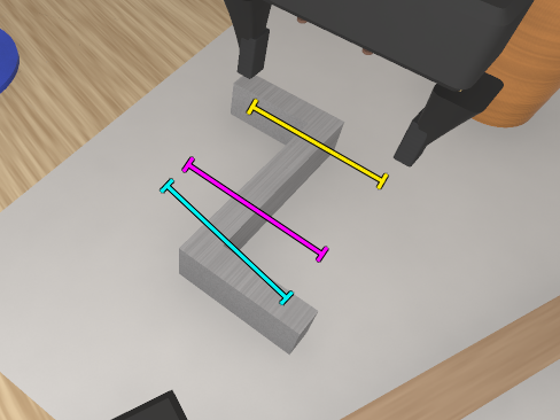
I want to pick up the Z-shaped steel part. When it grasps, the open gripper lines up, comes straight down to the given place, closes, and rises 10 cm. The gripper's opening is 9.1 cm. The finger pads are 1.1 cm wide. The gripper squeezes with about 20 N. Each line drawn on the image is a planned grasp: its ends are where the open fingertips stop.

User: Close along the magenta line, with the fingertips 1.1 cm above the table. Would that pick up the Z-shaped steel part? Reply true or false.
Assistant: true
